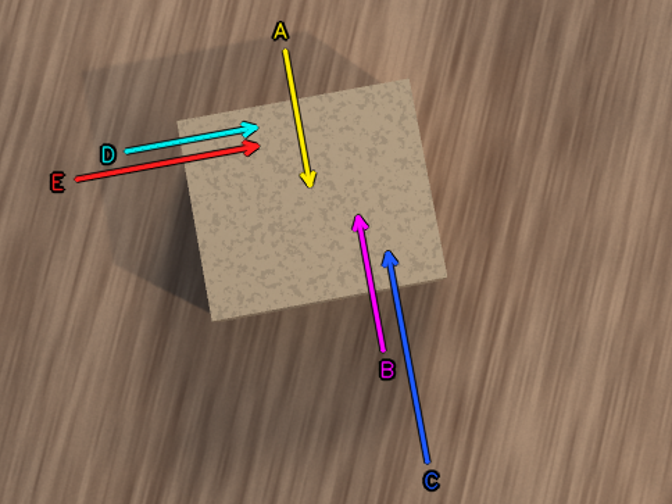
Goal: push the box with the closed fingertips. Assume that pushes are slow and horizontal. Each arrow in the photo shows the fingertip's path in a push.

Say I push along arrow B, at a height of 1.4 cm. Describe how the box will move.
It slides, and turns counterclockwise by about 20° (seen from above).
